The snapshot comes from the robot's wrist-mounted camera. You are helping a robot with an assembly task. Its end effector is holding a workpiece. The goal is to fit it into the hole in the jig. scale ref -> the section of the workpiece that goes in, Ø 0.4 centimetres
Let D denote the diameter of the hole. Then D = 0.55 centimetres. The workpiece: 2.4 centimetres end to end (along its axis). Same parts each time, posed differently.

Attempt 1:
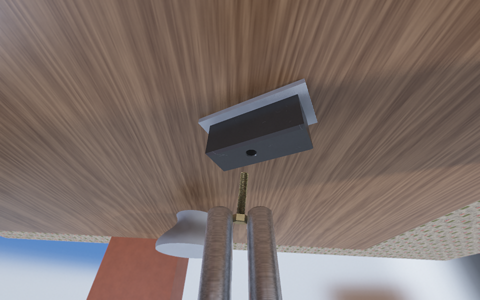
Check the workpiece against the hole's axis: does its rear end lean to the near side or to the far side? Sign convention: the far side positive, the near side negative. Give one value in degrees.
6
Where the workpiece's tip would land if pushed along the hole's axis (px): (245, 153)

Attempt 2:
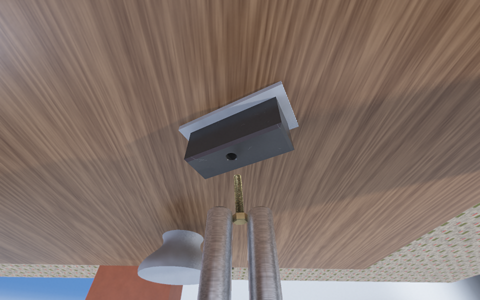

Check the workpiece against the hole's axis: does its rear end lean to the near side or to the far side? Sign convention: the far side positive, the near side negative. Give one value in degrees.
4
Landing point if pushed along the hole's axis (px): (237, 164)

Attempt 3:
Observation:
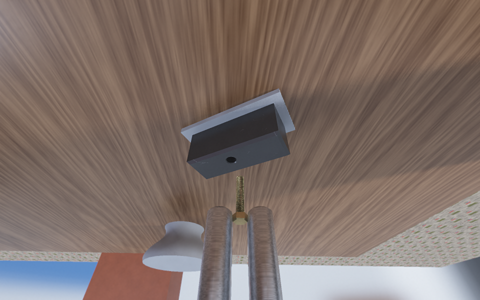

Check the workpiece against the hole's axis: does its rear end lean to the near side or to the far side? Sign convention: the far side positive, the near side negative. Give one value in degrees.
-3
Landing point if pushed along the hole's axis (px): (240, 160)

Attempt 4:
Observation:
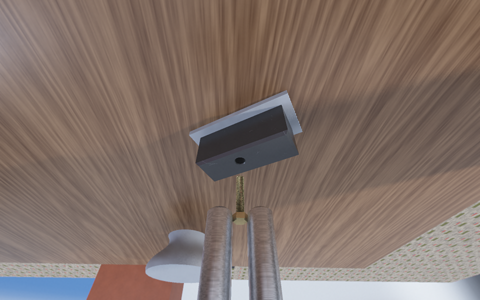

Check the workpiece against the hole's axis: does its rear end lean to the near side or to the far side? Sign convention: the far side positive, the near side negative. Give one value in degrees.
0
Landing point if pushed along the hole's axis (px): (240, 161)

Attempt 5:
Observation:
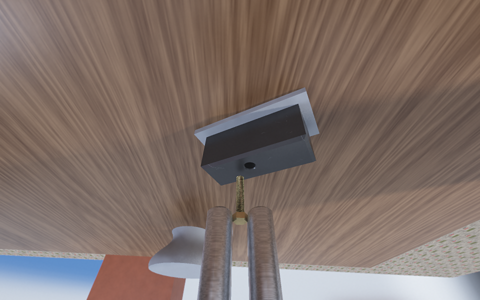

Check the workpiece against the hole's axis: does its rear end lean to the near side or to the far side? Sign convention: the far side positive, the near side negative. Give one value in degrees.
-3
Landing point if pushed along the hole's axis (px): (240, 173)

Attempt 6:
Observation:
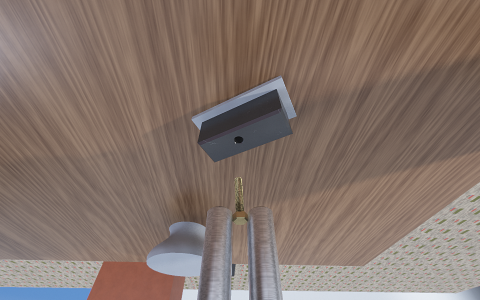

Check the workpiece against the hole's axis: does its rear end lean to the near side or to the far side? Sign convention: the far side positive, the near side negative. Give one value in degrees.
-2
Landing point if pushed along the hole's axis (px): (238, 145)

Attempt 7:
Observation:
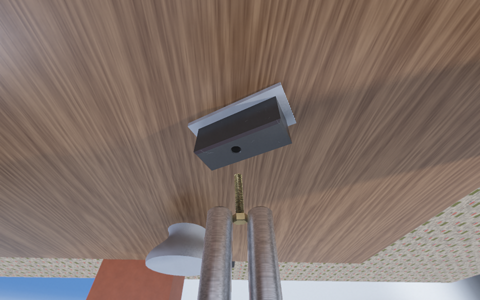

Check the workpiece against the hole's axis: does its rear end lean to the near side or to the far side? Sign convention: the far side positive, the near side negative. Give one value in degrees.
7
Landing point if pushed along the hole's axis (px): (238, 147)
